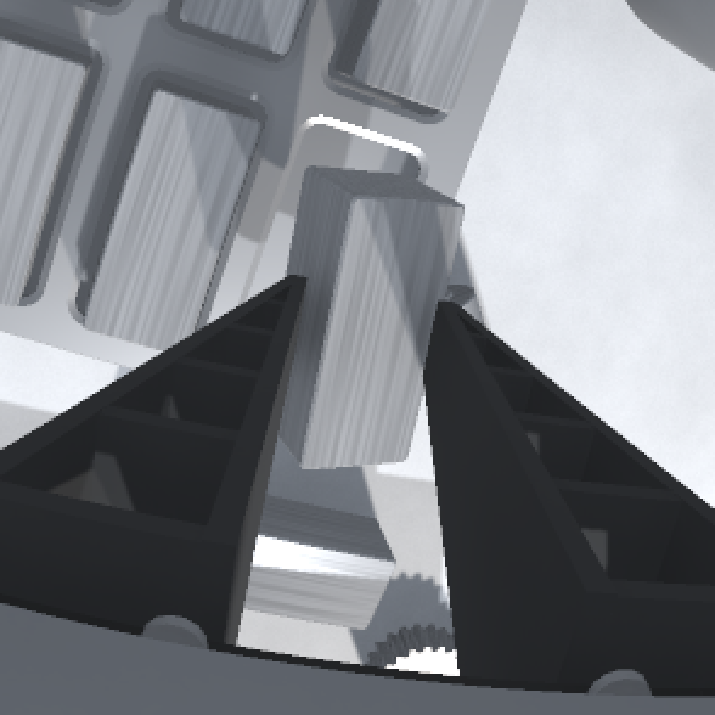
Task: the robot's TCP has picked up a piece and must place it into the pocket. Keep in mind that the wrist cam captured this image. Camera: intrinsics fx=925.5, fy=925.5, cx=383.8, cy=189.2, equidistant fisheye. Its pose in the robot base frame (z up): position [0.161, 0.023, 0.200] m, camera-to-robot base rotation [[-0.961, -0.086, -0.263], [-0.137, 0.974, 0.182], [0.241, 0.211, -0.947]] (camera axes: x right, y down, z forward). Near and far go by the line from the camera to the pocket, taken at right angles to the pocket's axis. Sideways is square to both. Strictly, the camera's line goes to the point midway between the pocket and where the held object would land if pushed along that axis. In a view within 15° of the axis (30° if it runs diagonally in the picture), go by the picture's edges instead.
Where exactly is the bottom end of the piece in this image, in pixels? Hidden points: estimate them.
[334, 298]

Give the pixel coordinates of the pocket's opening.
[326, 259]

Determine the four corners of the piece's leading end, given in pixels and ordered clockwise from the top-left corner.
[306, 167], [408, 176], [358, 411], [262, 415]

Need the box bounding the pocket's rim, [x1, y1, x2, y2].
[227, 119, 426, 387]

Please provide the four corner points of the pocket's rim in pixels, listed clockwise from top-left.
[310, 119], [426, 158], [341, 387], [227, 358]

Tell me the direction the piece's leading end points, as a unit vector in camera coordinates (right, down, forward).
[-0.46, -0.27, 0.85]

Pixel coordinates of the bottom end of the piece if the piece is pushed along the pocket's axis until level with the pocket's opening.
[311, 259]

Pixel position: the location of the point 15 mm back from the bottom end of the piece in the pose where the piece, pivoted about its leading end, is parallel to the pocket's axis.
[347, 321]

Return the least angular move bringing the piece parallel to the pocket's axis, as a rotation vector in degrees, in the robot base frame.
[3, 14, 0]

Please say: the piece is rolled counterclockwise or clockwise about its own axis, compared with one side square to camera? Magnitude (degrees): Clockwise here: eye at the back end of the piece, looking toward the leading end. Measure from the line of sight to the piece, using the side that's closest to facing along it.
35° counterclockwise

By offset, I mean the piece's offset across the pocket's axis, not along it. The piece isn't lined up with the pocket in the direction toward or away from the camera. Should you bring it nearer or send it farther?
Farther

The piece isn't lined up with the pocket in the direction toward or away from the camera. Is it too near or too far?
Too near

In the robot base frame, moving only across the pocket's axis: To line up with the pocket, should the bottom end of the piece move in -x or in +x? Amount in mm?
4 mm -x

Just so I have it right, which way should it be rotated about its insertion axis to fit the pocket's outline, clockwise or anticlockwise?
Clockwise

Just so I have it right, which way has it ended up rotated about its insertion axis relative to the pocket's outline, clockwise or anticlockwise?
Anticlockwise

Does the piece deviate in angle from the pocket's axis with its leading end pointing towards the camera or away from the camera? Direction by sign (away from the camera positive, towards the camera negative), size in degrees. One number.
-11

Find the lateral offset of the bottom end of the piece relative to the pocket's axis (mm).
4
